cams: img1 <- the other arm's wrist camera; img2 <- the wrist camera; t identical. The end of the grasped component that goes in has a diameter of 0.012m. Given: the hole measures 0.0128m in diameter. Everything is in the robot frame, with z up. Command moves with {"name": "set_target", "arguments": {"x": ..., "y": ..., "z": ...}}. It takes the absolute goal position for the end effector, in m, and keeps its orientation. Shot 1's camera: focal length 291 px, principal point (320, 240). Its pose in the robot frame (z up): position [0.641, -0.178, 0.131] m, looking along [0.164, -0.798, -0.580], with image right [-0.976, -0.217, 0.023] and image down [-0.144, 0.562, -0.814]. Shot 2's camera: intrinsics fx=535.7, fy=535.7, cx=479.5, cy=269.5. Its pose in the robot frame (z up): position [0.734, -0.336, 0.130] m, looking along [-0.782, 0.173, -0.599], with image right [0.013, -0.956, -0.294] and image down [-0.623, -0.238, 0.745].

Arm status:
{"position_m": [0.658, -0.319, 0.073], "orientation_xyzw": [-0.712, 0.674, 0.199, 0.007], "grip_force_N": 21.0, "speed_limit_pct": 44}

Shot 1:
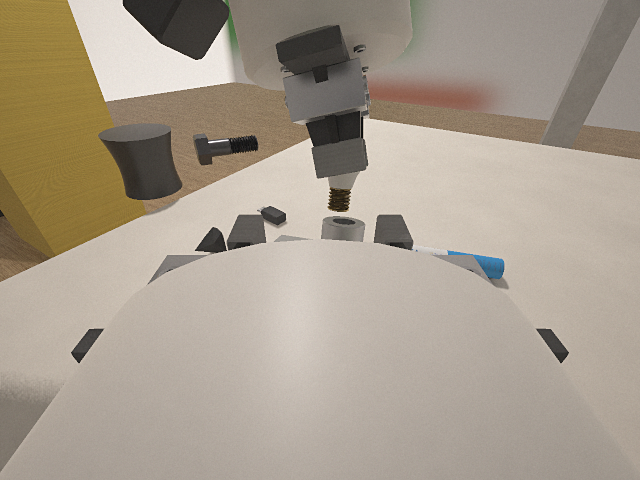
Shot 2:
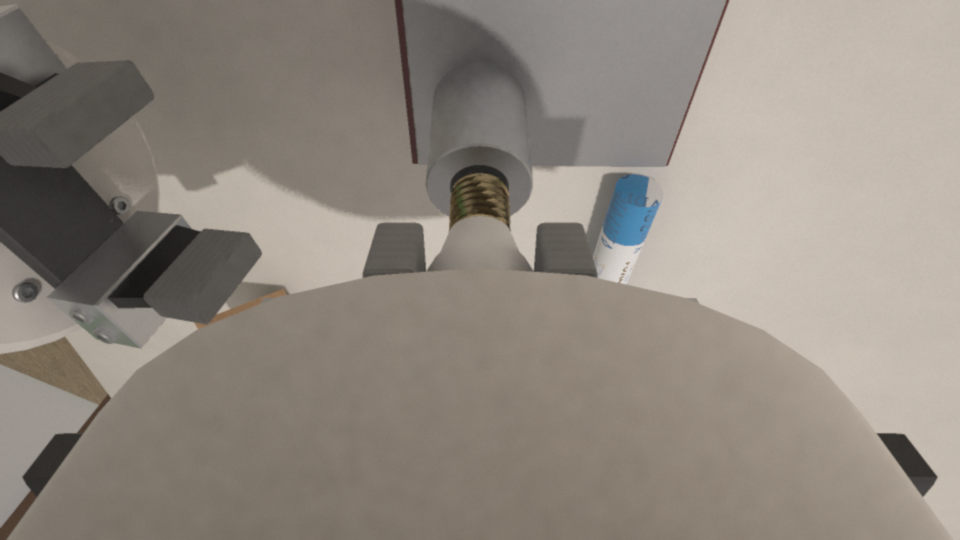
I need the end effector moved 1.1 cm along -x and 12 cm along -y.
{"name": "set_target", "arguments": {"x": 0.647, "y": -0.439, "z": 0.073}}
